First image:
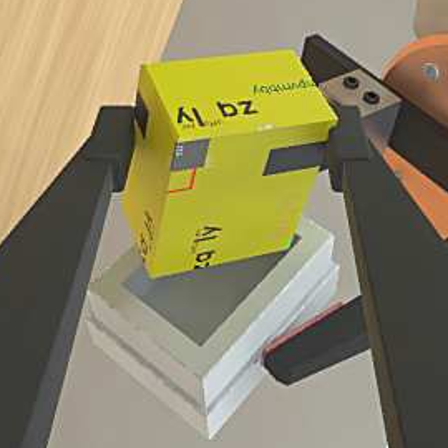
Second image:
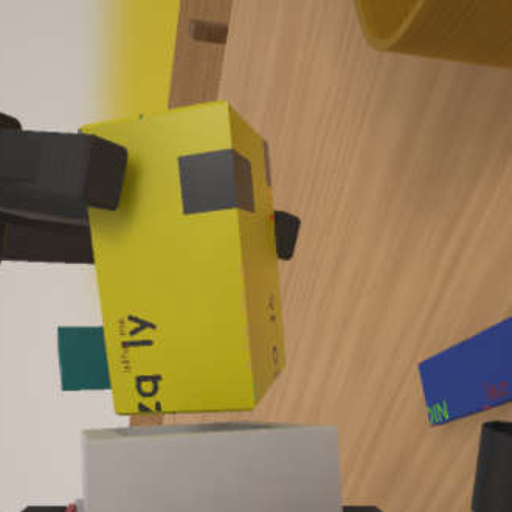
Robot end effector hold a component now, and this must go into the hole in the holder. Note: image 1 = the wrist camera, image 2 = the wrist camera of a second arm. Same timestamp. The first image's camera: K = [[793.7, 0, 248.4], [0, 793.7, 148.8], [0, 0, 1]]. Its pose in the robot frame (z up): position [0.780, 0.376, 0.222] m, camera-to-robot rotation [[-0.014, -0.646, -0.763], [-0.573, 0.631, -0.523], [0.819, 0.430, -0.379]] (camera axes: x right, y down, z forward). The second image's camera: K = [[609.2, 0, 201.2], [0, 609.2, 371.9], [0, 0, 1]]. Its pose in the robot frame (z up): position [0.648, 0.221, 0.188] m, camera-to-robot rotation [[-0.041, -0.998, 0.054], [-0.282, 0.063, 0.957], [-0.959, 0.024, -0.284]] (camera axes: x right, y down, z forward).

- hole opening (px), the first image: (213, 260)
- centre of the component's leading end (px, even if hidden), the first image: (204, 227)
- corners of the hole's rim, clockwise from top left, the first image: (120, 284), (223, 185), (302, 237), (200, 347)
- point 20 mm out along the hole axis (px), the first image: (208, 201)
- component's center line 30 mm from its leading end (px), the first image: (232, 118)
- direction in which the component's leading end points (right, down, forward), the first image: [-0.20, 0.70, 0.69]
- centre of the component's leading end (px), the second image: (211, 389)
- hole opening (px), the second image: (185, 428)
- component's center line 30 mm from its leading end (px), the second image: (189, 182)
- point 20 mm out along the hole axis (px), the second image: (179, 297)
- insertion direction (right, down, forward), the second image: [0.05, 1.00, -0.05]
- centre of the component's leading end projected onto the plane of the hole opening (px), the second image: (213, 427)
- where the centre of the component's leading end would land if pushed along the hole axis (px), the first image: (206, 243)

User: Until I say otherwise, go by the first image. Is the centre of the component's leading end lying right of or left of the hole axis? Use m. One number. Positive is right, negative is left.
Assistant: -0.001

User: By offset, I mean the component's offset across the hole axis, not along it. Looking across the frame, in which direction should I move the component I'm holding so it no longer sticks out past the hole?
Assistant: To the right.

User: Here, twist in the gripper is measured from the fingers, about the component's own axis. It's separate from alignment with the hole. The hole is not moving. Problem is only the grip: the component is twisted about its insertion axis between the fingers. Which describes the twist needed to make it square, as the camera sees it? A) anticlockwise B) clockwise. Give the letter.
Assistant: B

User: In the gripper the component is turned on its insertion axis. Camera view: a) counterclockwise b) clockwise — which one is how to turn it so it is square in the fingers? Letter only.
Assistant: b

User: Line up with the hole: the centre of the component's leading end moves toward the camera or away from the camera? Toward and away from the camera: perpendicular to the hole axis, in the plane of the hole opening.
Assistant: toward

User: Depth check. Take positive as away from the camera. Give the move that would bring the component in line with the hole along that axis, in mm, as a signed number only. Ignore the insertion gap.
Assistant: -4

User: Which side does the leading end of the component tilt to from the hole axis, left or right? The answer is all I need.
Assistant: left

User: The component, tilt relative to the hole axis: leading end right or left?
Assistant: left

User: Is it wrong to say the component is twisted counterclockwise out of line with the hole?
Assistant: Yes

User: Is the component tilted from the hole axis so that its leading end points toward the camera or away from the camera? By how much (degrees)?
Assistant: toward, 4 degrees

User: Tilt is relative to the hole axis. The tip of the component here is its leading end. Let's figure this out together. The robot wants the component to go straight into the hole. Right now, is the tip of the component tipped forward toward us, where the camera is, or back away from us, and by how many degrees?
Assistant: Forward toward us, 4 degrees.

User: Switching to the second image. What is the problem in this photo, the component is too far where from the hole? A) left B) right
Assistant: B

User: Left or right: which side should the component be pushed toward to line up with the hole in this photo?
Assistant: left
